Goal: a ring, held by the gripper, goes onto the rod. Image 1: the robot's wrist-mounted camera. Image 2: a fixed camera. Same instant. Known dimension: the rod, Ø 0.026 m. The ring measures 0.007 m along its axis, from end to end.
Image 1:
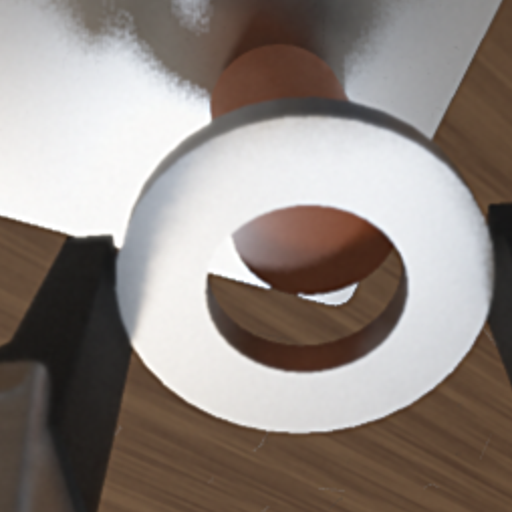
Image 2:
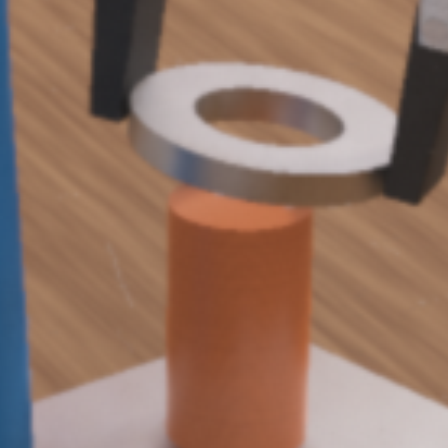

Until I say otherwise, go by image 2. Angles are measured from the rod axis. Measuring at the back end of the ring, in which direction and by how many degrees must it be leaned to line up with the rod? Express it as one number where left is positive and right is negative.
+7°
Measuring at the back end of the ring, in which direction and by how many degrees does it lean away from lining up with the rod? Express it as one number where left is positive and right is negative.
-7°
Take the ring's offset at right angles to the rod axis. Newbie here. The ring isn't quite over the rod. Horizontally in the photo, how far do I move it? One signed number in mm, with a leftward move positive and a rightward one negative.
+3.8 mm
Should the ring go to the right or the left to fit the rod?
It should go to the left.
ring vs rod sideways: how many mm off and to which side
3.8 mm, right
